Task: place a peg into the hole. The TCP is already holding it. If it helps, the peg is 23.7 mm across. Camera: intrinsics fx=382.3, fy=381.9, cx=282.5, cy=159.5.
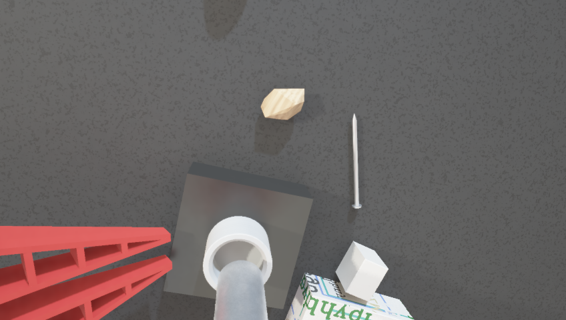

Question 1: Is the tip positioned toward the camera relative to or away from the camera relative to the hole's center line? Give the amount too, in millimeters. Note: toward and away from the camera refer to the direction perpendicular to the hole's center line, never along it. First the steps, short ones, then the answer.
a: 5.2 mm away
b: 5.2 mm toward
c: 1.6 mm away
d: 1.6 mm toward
Tip at [240, 280], hole at [238, 265]
Gap along the axis ≈ 6.3 mm
Pushed straight in, it lands at [240, 274]
Its miss has a component of 8.8 px away from the camera
Scale that way ≈ 1.68 px/mm
Offset = 8.8 / 1.68 = 5.2 mm
Answer: a

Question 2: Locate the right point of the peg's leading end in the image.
[263, 279]

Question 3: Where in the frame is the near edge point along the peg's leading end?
[240, 260]

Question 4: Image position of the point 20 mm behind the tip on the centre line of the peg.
[240, 303]

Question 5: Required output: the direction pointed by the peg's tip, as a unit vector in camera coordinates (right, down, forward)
[-0.11, -0.22, 0.97]
